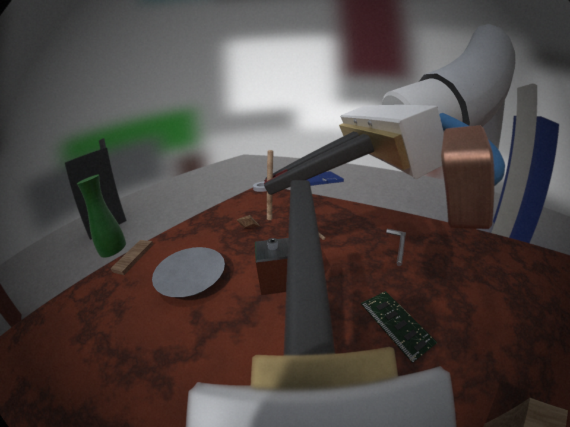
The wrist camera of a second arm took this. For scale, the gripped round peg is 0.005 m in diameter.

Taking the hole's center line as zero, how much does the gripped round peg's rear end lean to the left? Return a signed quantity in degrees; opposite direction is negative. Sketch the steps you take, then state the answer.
Leading end at (269, 219)
50 mm back along its center line: (270, 166)
If it were straight, that would be at (265, 167)
The difference has a component of 5.2 px to the right
At about 1.17 px/mm, that's 5.2 / 1.17 = 4.4 mm
Its rear end leans asin(4.4 / 50) = 5° that way, so its leading end points to the left
=> -5
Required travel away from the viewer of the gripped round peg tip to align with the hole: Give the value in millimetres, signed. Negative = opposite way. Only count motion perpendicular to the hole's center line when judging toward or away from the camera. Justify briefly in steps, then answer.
Leading end at (269, 219), hole at (272, 240)
Gap along the axis ≈ 21.4 mm
Pushed straight in, it lands at (271, 239)
Its miss has a component of 1.7 px away from the viewer
Scale that way ≈ 0.55 px/mm
Offset = 1.7 / 0.55 = 3.1 mm
=> -3.1
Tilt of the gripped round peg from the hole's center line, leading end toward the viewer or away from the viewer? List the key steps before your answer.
If it were straight, the gripped round peg would be seen about 63° from end-on
It's seen about 67° from end-on
Its rear end leans 67 - 63 = 4° away from the viewer, so its leading end points toward the viewer
=> Toward
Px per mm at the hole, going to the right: 1.0
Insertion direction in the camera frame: [0.04, 0.90, 0.44]
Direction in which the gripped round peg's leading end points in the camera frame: [-0.04, 0.93, 0.38]
